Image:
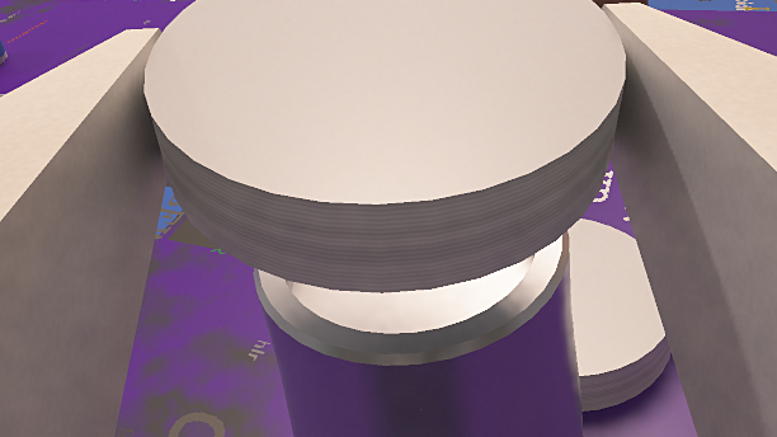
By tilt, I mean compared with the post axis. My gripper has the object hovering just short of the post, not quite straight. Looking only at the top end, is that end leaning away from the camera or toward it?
Toward the camera.
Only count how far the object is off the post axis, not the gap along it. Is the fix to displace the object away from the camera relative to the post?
Yes
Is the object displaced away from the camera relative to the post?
No
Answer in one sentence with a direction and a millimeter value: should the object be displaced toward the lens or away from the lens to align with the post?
It should be displaced 13 mm away from the lens.
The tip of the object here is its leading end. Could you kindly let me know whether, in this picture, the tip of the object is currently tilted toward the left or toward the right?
The tip is tilted toward the left.
